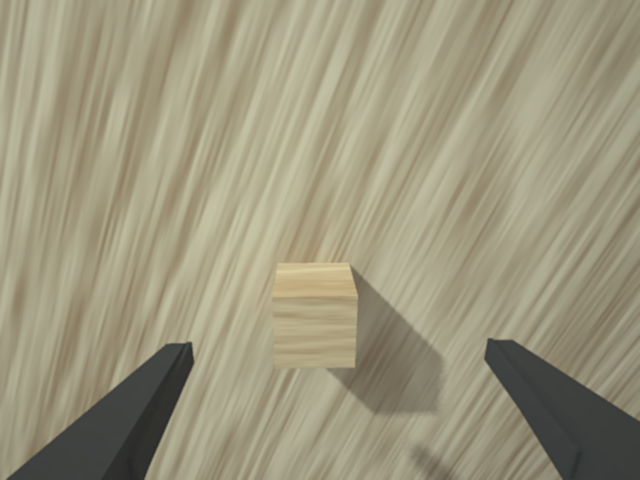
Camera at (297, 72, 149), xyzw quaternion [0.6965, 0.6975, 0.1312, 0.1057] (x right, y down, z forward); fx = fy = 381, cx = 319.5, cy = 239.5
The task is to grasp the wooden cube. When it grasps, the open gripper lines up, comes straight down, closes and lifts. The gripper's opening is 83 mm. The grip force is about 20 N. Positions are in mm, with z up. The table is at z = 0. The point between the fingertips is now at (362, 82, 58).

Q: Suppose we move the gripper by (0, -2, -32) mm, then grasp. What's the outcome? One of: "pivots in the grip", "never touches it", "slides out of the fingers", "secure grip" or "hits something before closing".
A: secure grip
